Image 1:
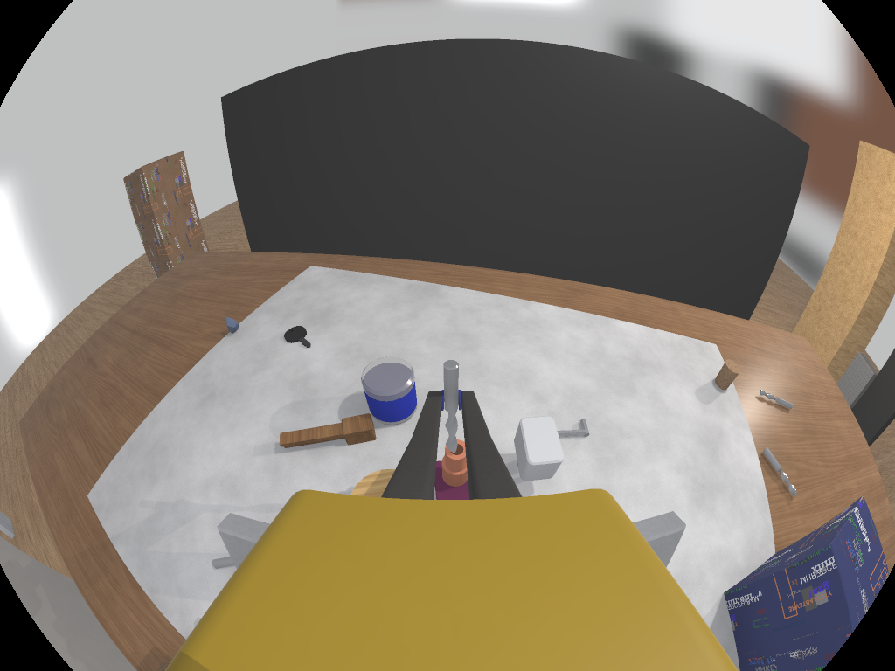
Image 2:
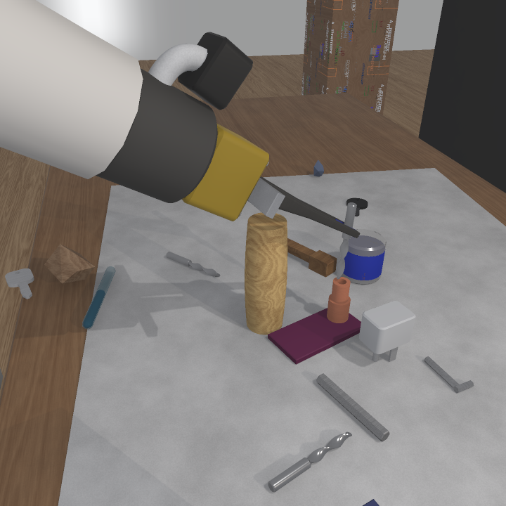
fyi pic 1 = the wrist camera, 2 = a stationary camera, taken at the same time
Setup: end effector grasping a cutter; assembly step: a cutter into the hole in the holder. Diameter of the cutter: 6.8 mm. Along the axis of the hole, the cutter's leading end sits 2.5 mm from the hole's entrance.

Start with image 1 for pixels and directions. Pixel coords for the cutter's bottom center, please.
[451, 448]
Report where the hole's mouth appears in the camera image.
[456, 449]
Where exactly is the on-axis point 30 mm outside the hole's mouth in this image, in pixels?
[458, 420]
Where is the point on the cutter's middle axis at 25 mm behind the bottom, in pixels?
[451, 421]
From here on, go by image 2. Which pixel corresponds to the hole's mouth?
[341, 281]
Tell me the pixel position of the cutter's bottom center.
[338, 277]
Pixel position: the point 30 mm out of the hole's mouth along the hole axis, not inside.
[345, 249]
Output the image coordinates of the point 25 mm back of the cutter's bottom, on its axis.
[343, 250]
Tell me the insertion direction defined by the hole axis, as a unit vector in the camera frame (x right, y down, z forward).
[-0.01, 0.85, 0.52]
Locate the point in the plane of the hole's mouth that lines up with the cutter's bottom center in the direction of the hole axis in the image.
[338, 279]
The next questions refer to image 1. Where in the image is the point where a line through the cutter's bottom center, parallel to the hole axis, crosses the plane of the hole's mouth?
[451, 450]
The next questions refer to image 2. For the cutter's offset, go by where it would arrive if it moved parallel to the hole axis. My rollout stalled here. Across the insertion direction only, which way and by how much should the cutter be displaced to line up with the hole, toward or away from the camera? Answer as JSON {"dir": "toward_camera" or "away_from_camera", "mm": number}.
{"dir": "toward_camera", "mm": 1.8}
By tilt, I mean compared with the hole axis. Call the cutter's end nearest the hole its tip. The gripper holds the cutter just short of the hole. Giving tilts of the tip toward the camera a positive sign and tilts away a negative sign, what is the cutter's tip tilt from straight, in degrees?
+4°
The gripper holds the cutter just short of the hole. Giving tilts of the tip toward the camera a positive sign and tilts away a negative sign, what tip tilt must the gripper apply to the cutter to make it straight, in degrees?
-4°
